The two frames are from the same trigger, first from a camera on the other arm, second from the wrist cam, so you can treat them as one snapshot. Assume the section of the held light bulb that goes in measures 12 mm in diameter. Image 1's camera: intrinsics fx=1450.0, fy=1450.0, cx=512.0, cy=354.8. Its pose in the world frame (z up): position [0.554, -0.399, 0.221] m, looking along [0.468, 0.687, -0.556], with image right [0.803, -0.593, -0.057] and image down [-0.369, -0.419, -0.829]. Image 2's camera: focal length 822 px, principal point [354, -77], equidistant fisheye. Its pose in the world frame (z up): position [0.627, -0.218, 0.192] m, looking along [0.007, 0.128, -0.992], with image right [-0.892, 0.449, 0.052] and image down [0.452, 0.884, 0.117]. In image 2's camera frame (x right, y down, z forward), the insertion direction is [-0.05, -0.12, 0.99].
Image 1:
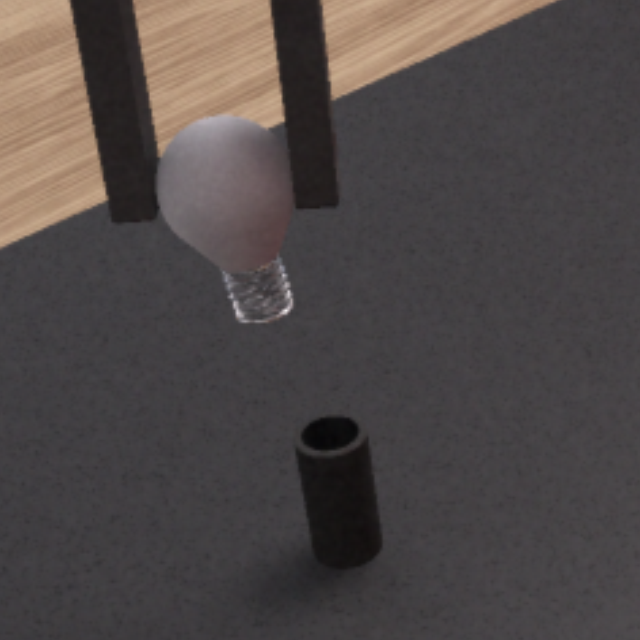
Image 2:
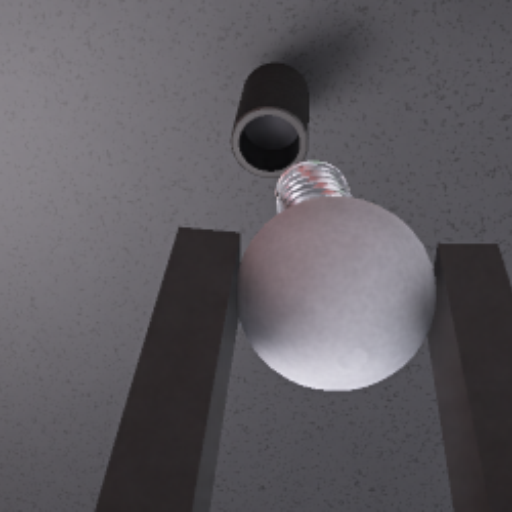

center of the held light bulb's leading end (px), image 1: [265, 311]
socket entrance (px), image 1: [330, 433]
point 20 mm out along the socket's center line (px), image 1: [318, 357]
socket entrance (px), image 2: [269, 143]
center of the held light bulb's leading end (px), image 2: [310, 189]
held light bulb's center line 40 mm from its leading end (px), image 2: [351, 355]
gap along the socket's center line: 37 mm
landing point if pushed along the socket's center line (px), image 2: [310, 112]
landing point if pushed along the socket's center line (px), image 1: [292, 457]
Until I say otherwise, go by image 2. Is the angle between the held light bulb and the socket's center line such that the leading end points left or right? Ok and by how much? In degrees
left, 7°
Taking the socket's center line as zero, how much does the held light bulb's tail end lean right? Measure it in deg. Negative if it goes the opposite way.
7
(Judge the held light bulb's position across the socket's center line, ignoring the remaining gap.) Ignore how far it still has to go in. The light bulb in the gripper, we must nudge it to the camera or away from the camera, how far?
Away from the camera, 8 mm.
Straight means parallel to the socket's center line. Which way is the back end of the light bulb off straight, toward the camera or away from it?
Away from the camera, by 6°.
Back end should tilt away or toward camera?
toward
